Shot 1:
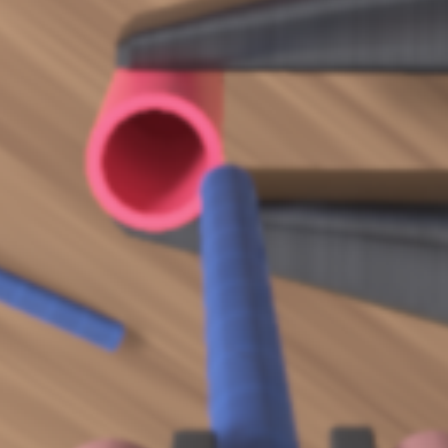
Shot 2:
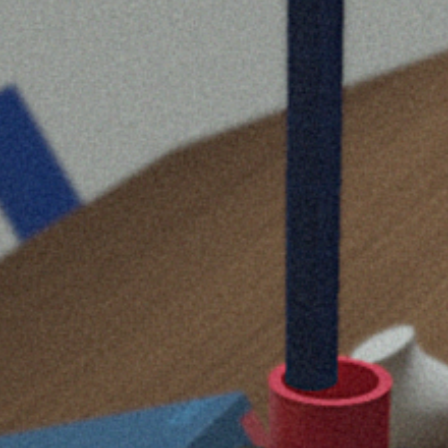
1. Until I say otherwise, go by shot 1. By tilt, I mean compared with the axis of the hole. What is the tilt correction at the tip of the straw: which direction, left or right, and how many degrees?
Right, 2°
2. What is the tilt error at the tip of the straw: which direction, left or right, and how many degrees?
Left, 2°
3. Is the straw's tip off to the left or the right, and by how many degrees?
The left, 2°
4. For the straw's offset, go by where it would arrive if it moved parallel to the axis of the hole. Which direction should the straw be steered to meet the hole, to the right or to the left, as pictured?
It should be steered to the left.
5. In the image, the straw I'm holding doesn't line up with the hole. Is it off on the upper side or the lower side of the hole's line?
lower
